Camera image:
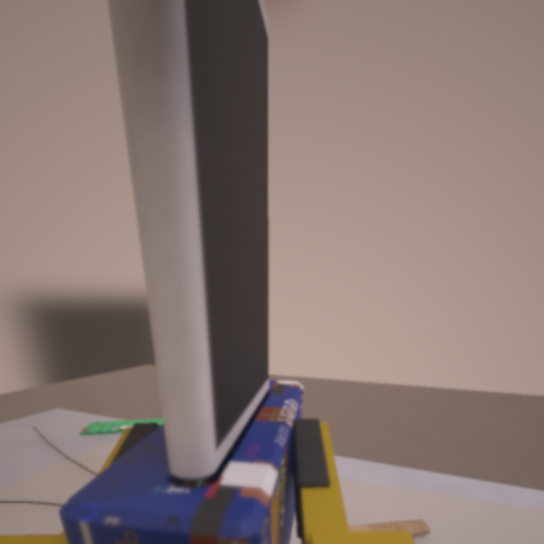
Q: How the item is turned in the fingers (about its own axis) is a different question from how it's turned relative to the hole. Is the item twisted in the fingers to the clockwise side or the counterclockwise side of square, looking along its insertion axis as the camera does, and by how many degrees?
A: the clockwise side, 19 degrees
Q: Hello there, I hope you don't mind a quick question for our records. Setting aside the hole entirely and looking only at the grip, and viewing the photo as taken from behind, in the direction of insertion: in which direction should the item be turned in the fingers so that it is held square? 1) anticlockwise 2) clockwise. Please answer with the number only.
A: 1
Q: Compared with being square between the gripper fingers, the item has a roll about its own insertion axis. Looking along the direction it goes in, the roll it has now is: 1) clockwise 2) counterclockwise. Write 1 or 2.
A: 1
